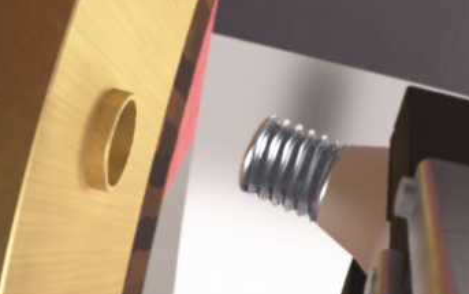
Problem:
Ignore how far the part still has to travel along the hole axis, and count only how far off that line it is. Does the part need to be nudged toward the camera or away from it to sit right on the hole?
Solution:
Away from it
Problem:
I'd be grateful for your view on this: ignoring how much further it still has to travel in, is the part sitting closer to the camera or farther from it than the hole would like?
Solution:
closer
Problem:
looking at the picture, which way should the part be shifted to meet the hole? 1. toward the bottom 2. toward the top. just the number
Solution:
1
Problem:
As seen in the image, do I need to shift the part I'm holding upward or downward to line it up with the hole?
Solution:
downward
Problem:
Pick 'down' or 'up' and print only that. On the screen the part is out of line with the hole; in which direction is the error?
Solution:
up
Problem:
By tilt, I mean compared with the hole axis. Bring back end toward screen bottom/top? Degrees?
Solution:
Toward screen top, 9°
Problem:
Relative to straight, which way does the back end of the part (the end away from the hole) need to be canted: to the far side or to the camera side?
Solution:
Far side
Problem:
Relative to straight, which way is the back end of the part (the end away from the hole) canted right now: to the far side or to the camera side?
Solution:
Camera side
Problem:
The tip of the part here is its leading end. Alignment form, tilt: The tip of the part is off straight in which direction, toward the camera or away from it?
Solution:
The tip is off straight by 13° away from the camera.
